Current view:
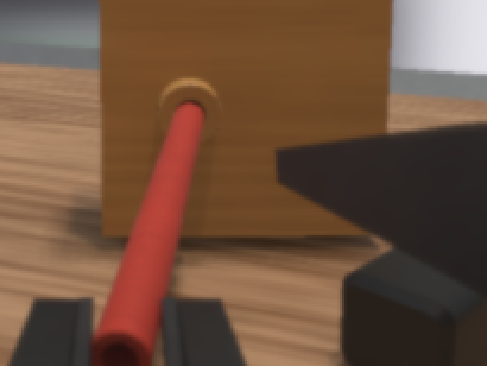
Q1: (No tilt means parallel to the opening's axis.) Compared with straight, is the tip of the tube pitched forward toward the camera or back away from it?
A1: The tip is pitched back away from the camera.

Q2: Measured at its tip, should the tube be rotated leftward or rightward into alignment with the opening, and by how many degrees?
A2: Leftward, 8.1°

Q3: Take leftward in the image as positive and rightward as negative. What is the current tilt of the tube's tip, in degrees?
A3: -8.1°

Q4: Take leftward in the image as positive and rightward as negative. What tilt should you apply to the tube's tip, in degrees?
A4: 8.1°
